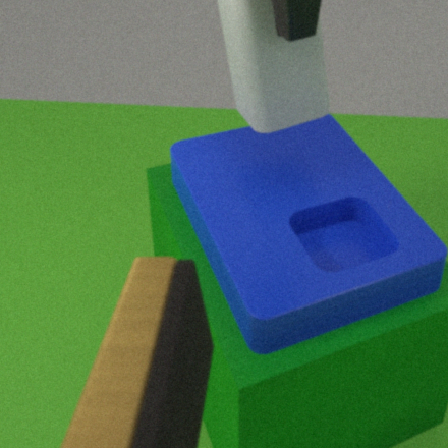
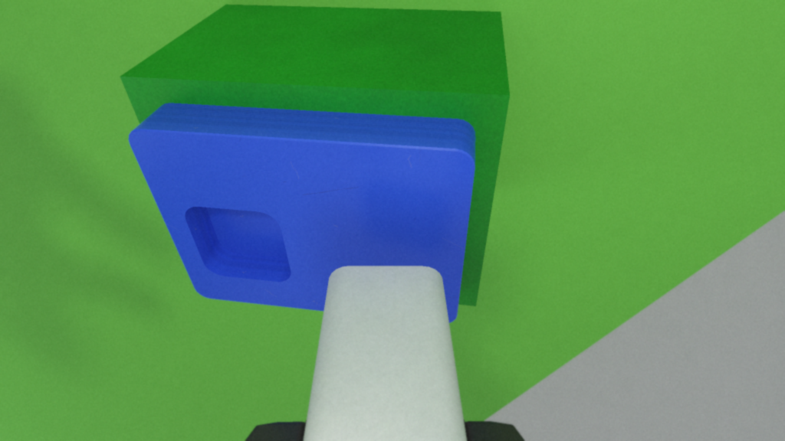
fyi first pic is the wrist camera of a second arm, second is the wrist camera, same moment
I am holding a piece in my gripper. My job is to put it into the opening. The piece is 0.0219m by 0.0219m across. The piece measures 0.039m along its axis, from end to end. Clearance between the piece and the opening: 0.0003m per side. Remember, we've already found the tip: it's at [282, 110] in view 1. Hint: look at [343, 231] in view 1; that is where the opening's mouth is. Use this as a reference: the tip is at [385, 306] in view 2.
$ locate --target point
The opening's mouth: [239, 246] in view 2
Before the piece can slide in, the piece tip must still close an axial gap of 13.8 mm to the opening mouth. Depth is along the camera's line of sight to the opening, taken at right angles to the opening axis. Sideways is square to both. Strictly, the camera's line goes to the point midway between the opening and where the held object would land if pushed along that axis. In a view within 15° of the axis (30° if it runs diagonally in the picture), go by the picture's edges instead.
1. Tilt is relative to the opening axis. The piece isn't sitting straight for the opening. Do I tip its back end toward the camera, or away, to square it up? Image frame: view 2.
Away

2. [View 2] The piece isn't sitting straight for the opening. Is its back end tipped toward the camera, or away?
Toward

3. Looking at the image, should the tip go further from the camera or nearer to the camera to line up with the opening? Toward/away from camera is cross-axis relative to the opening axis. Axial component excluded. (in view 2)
Further

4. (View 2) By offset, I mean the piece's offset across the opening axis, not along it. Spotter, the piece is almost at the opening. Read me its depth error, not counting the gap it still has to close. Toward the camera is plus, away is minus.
+14.8 mm

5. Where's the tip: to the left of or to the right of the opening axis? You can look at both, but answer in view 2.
Right

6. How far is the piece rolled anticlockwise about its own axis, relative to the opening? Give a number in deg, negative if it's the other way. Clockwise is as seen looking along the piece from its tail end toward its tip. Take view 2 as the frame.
-1

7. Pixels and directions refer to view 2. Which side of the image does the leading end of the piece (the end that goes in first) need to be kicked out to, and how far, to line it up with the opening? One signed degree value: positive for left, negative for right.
-6°

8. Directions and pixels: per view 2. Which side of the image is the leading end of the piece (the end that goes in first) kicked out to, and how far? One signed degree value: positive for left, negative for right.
6°

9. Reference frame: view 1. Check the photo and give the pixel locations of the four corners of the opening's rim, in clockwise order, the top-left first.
[283, 214], [361, 193], [406, 249], [322, 277]

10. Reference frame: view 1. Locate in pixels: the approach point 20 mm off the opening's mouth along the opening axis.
[350, 167]

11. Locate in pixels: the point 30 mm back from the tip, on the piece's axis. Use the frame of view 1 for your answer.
[268, 6]

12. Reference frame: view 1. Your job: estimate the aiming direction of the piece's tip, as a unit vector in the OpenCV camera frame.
[0.09, 0.89, 0.44]

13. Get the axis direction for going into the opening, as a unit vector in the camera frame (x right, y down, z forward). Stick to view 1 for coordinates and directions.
[-0.08, 0.85, 0.52]

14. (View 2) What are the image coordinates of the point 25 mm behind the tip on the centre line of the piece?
[385, 421]

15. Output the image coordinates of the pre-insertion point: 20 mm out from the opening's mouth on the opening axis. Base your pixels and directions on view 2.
[200, 314]

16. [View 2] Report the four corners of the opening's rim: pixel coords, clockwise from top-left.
[179, 205], [277, 213], [293, 283], [208, 274]

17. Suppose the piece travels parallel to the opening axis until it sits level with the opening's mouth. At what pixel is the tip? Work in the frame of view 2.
[395, 258]

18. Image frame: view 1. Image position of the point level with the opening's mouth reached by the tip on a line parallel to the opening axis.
[281, 150]

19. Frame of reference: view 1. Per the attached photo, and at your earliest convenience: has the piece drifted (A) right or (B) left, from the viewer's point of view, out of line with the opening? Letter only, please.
B

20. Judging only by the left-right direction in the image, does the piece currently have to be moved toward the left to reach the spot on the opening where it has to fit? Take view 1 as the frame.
No
